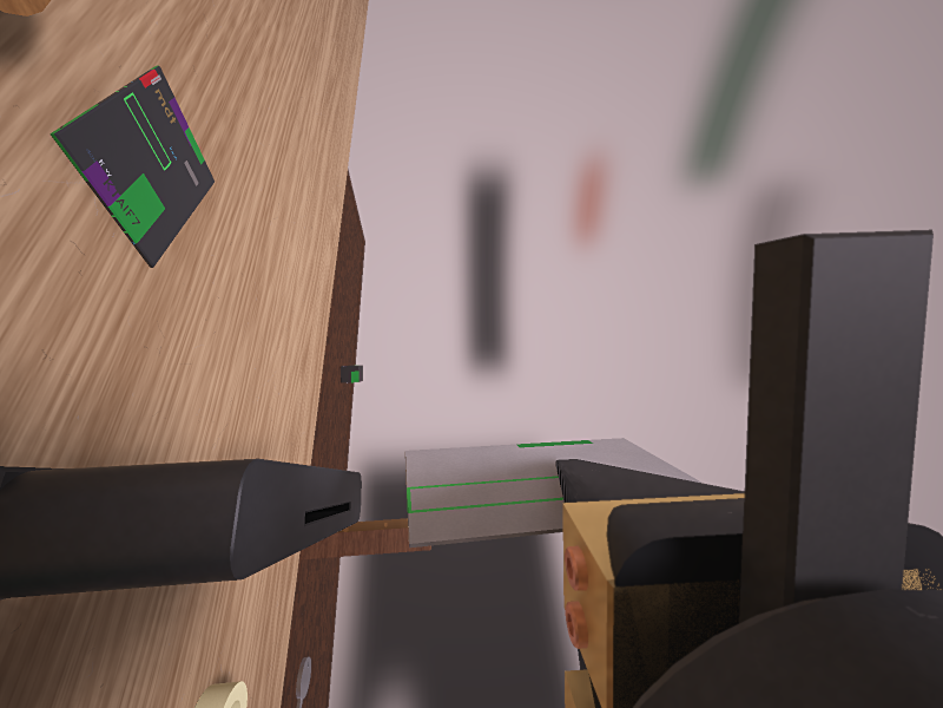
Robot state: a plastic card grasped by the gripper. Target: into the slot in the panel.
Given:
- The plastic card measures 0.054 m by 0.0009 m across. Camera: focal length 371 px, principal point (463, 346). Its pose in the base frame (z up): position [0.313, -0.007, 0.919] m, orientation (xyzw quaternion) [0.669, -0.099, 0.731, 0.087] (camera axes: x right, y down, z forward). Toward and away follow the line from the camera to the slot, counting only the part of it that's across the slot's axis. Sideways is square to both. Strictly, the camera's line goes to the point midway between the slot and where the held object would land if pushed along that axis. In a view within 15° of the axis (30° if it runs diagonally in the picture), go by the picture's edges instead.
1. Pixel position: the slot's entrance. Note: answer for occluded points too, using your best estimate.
(332, 511)

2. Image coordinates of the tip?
(406, 487)

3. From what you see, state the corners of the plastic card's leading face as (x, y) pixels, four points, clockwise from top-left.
(404, 452), (408, 540), (408, 544), (405, 454)

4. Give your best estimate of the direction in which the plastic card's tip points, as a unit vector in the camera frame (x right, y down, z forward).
[-0.99, 0.01, -0.17]

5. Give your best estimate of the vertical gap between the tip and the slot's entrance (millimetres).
26

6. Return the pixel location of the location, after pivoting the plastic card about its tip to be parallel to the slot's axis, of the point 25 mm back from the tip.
(492, 482)

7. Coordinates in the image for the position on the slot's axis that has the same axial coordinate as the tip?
(411, 506)

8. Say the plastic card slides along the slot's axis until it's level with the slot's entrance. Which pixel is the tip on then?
(311, 492)

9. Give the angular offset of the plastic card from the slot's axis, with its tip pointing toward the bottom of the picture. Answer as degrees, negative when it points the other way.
1

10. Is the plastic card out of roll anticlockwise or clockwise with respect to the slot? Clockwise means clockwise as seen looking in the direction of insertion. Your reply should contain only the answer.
Anticlockwise

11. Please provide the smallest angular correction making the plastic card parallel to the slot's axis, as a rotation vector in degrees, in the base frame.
[-2, -5, 0]

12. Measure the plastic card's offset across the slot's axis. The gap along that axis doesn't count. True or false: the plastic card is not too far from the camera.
True

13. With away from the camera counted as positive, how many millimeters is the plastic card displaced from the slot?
-24 mm

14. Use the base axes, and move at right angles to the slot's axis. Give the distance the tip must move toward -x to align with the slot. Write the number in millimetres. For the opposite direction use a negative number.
-16

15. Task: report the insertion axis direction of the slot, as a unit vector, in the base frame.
[0.00, 0.00, -1.00]

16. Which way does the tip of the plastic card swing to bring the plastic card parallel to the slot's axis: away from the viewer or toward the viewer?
Away

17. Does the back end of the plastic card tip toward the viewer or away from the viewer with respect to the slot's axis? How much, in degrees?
5 degrees away

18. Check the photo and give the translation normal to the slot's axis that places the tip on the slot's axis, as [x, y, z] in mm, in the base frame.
[16.1, -19.0, 0.0]

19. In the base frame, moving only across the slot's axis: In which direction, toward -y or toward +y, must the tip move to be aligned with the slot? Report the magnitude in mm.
19 mm -y
